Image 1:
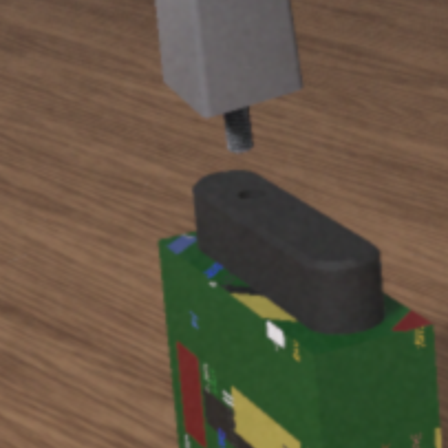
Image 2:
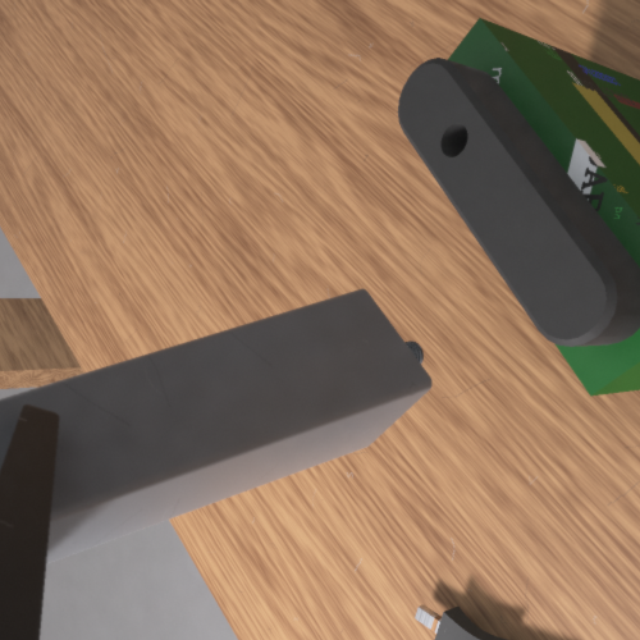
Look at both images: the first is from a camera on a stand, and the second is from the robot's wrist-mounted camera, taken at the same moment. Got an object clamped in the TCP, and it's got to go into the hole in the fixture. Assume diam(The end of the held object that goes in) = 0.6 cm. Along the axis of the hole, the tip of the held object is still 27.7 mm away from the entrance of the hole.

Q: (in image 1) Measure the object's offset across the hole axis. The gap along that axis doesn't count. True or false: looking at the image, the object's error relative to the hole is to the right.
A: False

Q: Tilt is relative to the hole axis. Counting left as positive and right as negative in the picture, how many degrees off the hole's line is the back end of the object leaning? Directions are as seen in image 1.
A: 1.7°

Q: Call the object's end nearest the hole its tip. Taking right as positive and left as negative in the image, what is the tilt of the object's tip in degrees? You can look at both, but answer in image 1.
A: 1.7°

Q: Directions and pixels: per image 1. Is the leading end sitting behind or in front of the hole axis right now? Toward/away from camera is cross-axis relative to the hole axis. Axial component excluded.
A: in front

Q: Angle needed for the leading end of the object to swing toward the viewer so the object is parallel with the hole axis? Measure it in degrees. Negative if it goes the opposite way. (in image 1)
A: 10.1

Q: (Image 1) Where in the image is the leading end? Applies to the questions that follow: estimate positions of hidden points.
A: (240, 147)

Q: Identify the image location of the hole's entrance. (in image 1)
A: (252, 194)

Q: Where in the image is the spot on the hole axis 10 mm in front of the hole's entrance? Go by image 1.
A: (248, 155)

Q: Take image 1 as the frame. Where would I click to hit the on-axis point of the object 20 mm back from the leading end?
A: (230, 65)

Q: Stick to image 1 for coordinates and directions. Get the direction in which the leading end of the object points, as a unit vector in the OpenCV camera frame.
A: [0.08, 0.90, 0.43]

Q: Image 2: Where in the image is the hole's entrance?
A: (454, 140)

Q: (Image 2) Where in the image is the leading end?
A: (412, 354)

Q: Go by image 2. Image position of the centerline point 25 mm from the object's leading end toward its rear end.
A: (331, 381)

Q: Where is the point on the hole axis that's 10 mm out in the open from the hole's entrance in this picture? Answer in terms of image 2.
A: (426, 134)

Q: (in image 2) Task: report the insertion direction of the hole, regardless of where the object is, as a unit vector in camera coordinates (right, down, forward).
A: [0.80, -0.11, 0.59]

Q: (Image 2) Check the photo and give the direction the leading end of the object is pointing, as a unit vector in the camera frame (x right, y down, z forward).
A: [0.78, -0.29, 0.56]

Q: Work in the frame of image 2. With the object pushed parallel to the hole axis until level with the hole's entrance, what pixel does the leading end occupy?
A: (489, 350)

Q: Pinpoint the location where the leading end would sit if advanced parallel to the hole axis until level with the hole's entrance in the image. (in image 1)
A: (251, 265)
